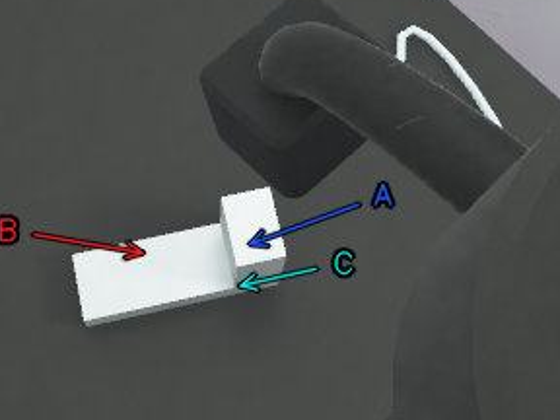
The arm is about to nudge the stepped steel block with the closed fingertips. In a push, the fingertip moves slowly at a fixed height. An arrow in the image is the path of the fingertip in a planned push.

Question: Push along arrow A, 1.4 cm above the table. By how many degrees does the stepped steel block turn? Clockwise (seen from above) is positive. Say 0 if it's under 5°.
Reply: 0
